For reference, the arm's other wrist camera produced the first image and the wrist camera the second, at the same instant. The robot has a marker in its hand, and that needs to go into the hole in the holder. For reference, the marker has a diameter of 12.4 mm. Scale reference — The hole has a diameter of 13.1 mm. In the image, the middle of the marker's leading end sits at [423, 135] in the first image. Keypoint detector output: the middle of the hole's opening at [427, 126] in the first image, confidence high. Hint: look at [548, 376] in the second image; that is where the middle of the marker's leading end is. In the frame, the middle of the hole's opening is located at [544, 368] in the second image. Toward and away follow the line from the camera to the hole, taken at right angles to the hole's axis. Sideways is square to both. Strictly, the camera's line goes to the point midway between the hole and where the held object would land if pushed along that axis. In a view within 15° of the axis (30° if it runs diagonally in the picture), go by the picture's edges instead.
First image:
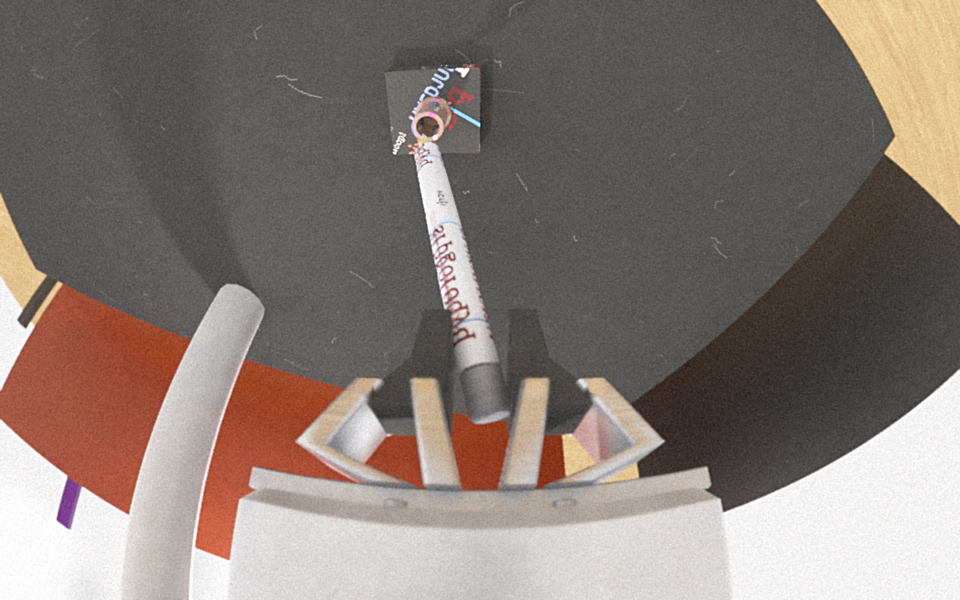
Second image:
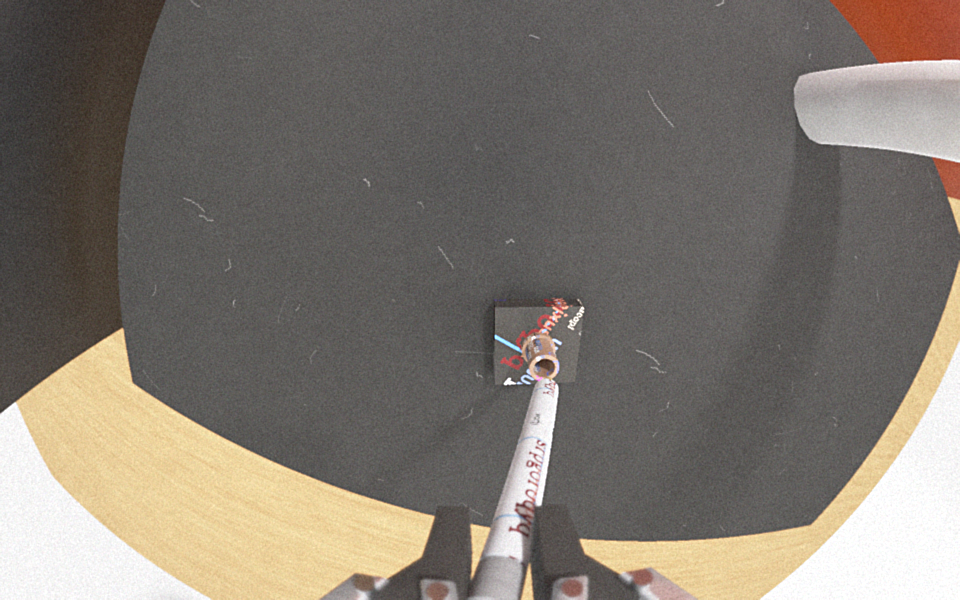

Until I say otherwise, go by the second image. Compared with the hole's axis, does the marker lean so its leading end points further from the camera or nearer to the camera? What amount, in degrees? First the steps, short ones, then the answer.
Leading end at [548, 376]
50 mm back along its center line: [540, 419]
If it were straight, that would be at [566, 435]
The difference has a component of 19.7 px nearer to the camera
At about 1.66 px/mm, that's 19.7 / 1.66 = 11.9 mm
Its rear end leans asin(11.9 / 50) = 14° that way, so its leading end points further from the camera
So: Further, 14°
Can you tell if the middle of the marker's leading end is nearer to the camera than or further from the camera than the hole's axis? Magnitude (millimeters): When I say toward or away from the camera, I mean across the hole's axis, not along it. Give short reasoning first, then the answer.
The second image: leading end at [548, 376], hole at [544, 368]
The first image: leading end at [423, 135], hole at [427, 126]
Let g be the gap along the axis, d the offset away from the second image's camera, and s the offset to the right in the second image
s ≈ 1.0 mm
In the second image it looks 5.1 mm out along the axis: 0.54 g + 0.84 d = 5.1
In the first image it looks 4.9 mm out along the axis: 0.37 g - 0.66 d + 0.65 s = 4.9
Solving: g = 10.4 mm, d = -0.6 mm
So: Nearer, 0.6 mm
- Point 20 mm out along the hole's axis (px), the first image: [421, 140]
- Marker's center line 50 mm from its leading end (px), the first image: [436, 192]
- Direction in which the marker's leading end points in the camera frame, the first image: [-0.23, -0.82, 0.53]
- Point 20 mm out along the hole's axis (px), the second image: [550, 387]
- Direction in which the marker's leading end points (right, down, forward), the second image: [0.25, -0.17, 0.95]
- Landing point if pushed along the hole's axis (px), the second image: [545, 366]
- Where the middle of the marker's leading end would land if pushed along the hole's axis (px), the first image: [426, 128]
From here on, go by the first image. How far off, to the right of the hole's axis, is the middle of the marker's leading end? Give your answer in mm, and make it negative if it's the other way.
-0.4
